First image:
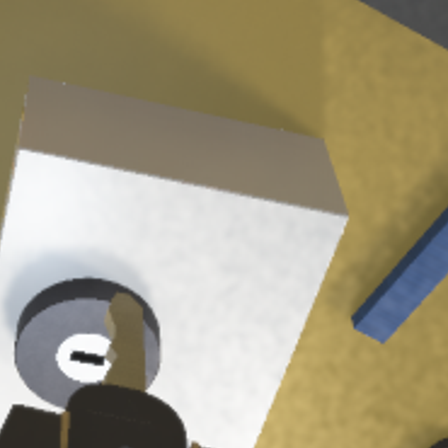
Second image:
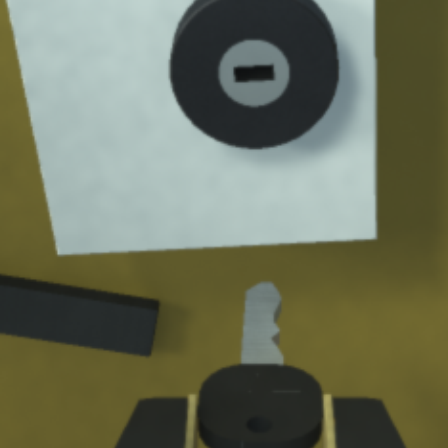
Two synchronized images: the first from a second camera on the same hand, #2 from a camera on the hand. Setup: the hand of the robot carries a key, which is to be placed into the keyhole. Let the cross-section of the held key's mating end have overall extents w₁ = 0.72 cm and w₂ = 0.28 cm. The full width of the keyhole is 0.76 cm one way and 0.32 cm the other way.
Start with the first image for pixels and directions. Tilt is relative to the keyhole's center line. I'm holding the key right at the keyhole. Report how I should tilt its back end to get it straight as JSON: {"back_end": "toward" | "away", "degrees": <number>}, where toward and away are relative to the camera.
{"back_end": "toward", "degrees": 2.2}

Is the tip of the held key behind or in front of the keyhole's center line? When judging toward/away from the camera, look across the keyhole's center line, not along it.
in front

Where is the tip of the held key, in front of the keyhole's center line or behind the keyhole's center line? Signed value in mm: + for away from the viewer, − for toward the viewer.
-32.1
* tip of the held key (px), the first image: (121, 299)
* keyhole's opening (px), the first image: (87, 357)
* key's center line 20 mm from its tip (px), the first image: (122, 371)
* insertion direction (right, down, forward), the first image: [0.00, -0.59, 0.81]
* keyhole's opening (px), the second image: (254, 73)
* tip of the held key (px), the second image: (266, 289)
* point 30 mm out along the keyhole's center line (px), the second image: (251, 145)
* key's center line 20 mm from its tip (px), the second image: (263, 351)
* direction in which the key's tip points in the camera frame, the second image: [0.03, -0.53, 0.85]
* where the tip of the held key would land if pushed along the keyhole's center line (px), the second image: (266, 223)
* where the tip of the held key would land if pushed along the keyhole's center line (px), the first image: (120, 231)

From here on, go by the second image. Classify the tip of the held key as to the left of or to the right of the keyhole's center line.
right

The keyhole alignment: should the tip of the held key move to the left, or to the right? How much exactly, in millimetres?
3.0 mm left
